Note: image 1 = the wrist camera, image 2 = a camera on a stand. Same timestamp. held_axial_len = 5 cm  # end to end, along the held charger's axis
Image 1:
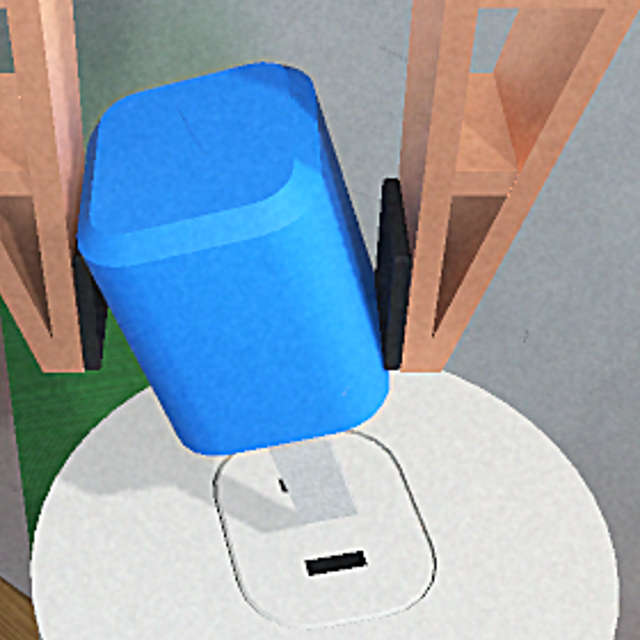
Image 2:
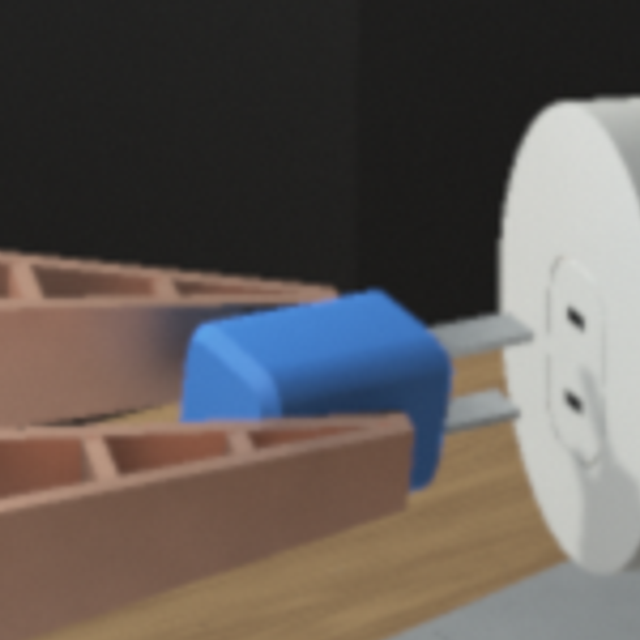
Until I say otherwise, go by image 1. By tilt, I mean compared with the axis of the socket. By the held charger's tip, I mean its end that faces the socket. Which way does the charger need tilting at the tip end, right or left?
Left
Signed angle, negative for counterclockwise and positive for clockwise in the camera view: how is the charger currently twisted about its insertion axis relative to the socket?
12.5°
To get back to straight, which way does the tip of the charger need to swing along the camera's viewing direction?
Toward the camera
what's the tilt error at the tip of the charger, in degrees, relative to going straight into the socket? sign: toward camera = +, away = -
-5.4°
